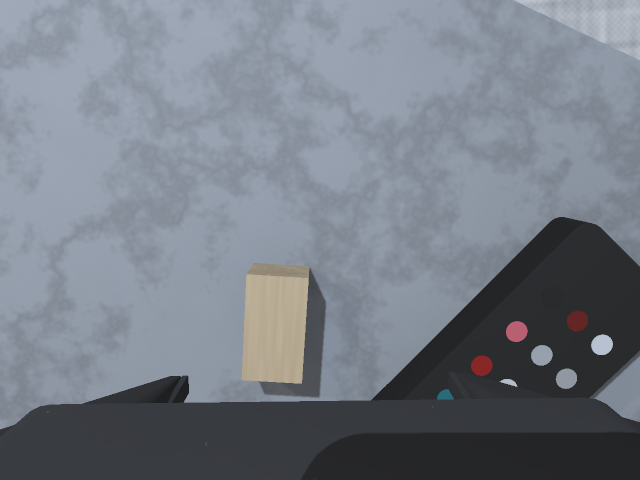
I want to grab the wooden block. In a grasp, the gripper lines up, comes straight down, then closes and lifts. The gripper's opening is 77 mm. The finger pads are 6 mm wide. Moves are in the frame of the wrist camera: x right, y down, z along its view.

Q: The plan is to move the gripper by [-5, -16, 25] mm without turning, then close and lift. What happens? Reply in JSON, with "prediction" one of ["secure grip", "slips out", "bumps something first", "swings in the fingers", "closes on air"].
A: {"prediction": "secure grip"}

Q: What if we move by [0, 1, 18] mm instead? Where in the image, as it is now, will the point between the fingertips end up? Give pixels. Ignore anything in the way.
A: [319, 369]

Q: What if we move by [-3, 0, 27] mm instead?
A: [311, 360]
